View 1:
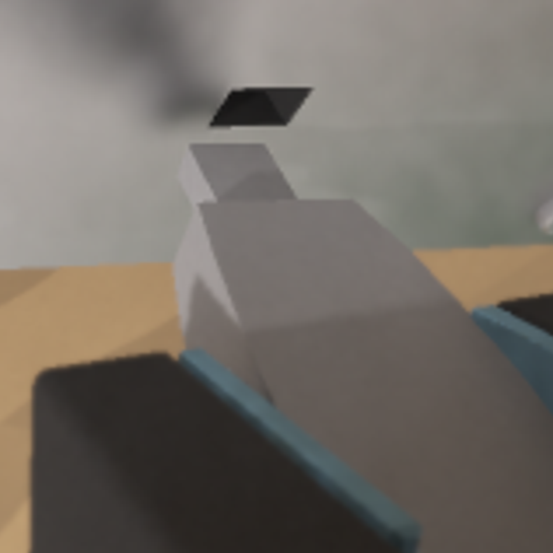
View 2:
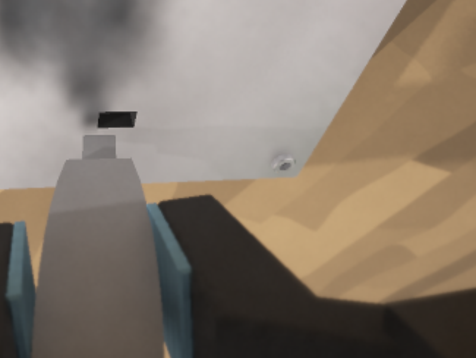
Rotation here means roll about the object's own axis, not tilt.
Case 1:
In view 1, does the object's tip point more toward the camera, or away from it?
Away
